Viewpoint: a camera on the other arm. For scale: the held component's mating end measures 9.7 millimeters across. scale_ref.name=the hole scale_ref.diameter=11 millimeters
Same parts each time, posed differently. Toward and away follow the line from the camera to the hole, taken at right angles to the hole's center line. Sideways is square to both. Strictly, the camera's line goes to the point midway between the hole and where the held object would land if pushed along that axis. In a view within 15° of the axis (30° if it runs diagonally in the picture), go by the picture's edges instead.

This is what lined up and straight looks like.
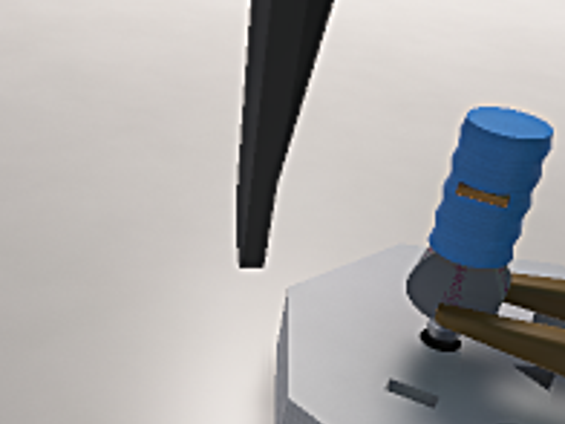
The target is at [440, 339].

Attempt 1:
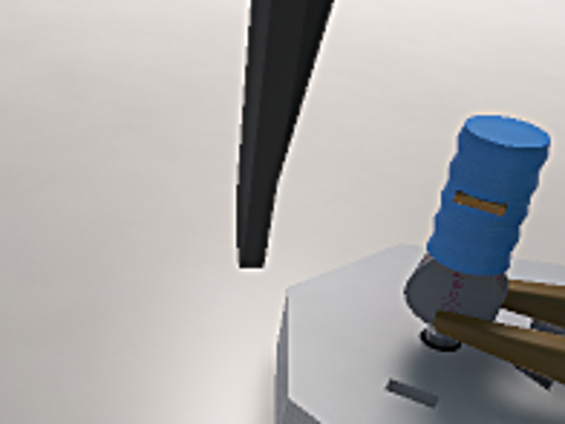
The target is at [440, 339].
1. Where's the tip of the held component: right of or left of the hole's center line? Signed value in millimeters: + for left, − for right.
0.0
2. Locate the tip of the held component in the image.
[440, 339]

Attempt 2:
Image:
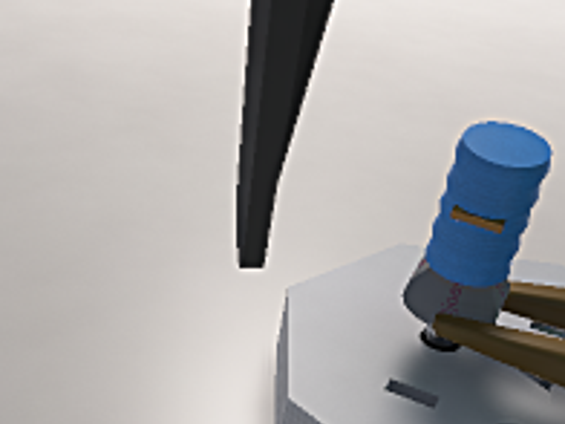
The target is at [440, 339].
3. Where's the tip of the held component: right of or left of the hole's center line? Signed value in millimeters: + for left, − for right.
0.1
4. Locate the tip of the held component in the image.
[441, 336]

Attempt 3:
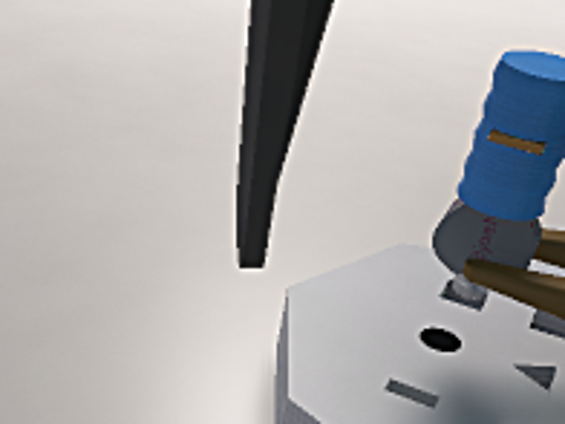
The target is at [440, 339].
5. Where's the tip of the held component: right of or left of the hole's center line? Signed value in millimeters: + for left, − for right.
-3.0
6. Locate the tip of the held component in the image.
[468, 290]

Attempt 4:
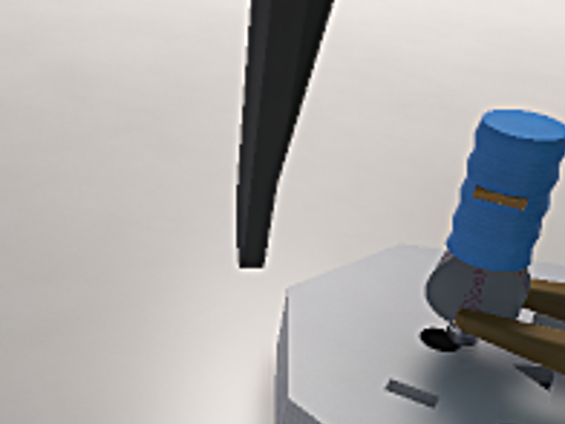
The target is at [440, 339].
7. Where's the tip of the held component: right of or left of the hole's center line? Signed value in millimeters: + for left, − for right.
-5.6
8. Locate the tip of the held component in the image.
[463, 337]

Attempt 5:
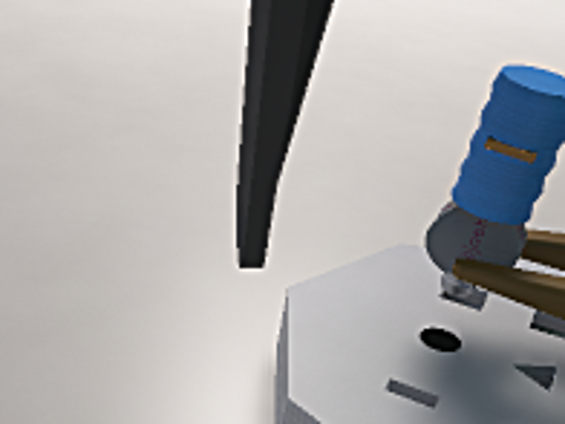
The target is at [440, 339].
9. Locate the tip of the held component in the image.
[455, 288]

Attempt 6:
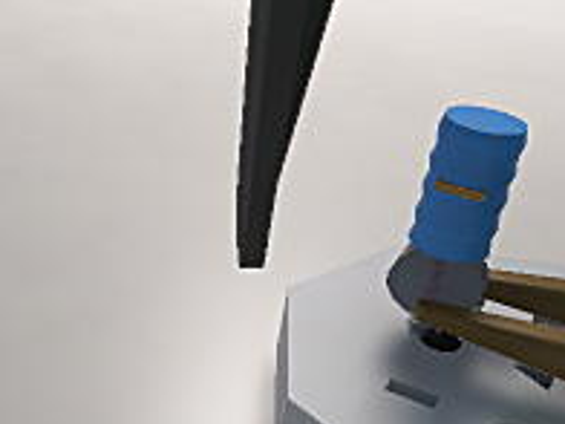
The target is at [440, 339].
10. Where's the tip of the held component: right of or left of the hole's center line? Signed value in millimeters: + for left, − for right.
5.5
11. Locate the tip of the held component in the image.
[422, 328]

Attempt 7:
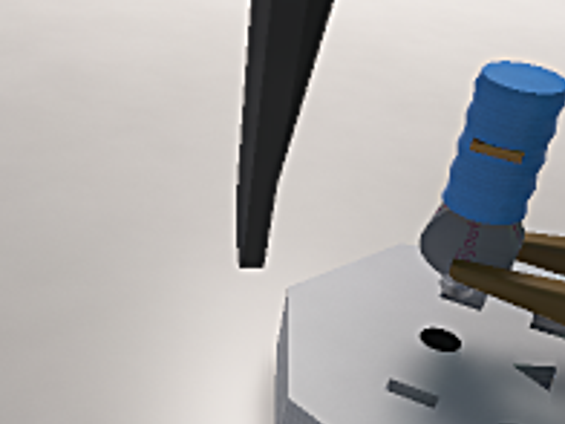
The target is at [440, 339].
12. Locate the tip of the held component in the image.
[455, 289]
